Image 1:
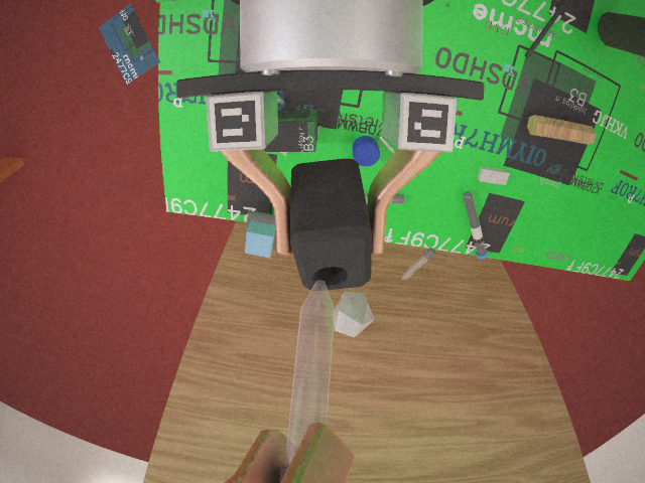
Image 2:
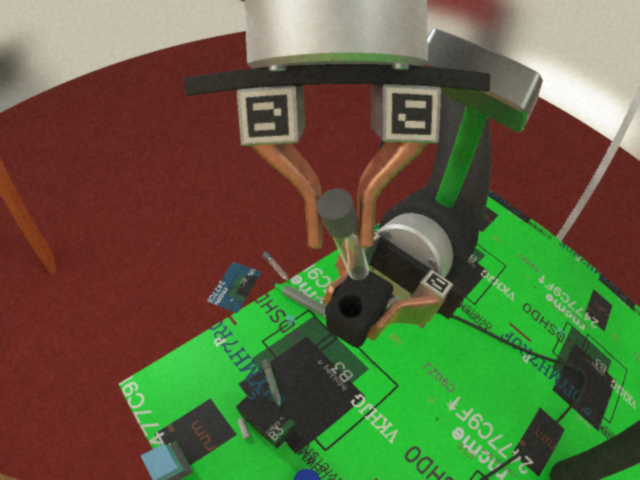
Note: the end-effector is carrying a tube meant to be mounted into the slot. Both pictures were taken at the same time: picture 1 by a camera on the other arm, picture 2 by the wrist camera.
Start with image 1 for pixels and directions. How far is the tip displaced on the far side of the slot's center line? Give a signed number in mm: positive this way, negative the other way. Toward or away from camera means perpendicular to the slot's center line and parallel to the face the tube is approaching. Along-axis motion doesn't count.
-12.5
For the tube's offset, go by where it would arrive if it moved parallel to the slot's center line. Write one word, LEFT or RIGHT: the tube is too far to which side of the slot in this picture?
LEFT
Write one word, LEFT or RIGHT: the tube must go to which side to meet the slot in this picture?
RIGHT
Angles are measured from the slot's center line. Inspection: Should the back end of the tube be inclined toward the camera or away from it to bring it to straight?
The back end should be inclined 8° toward the camera.
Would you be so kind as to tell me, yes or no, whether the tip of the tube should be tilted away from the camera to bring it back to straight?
Yes
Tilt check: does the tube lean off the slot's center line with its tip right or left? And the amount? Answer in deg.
8° right
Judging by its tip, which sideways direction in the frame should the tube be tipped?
Left
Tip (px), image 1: [320, 281]
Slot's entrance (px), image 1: [331, 277]
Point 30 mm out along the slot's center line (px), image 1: [337, 361]
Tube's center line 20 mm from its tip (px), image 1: [314, 346]
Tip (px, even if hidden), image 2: [360, 277]
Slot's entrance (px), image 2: [350, 306]
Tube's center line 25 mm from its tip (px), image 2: [353, 256]
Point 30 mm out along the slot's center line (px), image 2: [353, 284]
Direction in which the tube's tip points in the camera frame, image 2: [0.23, 0.43, 0.87]
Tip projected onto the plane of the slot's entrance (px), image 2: [359, 283]
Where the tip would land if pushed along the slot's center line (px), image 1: [319, 257]
